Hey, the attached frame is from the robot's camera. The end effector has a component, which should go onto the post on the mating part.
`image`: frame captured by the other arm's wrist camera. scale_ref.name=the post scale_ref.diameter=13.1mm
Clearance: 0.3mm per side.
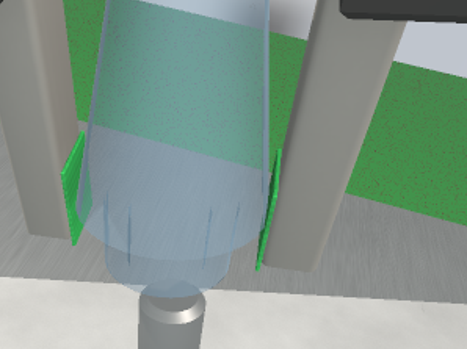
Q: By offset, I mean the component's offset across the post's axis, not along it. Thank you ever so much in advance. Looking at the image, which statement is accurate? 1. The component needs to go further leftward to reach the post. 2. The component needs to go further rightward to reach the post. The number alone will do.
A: 2
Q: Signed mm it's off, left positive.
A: 1.7 mm
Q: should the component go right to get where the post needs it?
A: yes
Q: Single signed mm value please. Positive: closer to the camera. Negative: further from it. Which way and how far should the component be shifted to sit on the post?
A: -2.2
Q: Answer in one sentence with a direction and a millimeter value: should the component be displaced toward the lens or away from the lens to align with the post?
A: It should be displaced 2.2 mm away from the lens.
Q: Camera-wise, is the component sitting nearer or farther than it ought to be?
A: nearer
